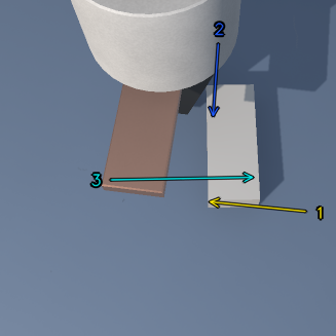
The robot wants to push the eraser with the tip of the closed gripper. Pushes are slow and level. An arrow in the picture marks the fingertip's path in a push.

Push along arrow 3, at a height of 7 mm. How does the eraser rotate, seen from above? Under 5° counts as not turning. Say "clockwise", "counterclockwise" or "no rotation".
counterclockwise
